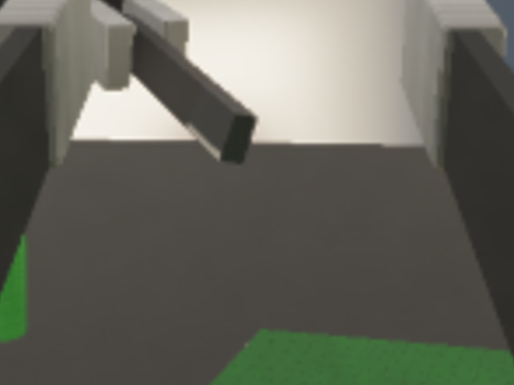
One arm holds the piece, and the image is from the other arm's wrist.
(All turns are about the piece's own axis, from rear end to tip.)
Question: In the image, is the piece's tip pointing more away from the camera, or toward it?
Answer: toward
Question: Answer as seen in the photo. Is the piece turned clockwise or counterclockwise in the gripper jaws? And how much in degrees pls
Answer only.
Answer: 15.1 degrees clockwise
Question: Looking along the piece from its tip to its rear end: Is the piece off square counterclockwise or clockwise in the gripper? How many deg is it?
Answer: 15.1 degrees clockwise
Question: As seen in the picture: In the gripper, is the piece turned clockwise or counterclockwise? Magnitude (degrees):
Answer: 15.1 degrees clockwise
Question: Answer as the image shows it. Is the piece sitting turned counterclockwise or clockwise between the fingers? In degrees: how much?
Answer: 15.1 degrees clockwise
